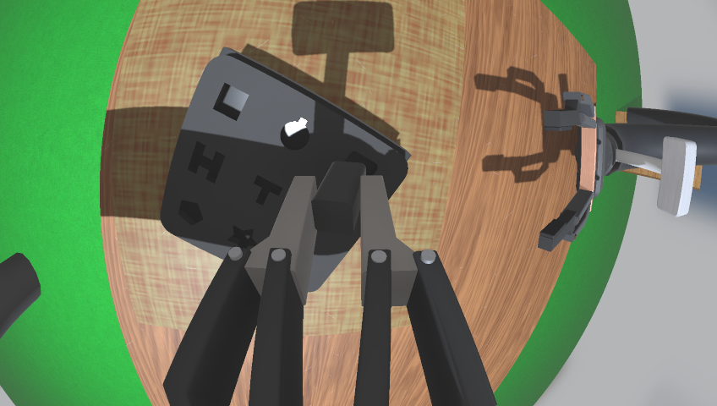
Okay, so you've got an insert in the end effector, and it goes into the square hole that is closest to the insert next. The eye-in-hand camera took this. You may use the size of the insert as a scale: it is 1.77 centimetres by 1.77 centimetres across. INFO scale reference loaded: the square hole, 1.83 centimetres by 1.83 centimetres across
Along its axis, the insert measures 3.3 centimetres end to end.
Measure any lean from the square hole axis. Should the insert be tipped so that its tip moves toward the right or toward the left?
Its tip should move toward the left.

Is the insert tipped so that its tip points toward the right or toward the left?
Its tip points toward the right.

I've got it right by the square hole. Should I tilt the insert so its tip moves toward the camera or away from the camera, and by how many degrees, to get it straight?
Tip away from the camera, 4°

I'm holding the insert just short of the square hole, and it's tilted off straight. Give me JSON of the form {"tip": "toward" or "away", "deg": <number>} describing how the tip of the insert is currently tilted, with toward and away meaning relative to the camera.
{"tip": "toward", "deg": 4}

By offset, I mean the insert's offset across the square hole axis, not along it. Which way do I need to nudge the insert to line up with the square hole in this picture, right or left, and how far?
Right, 5 mm

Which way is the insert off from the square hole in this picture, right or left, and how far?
Left, 5 mm

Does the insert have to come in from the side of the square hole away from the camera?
No

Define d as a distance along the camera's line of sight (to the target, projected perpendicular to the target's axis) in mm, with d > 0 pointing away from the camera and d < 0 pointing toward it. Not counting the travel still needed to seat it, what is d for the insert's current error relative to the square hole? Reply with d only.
-2

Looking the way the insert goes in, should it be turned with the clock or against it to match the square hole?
With it
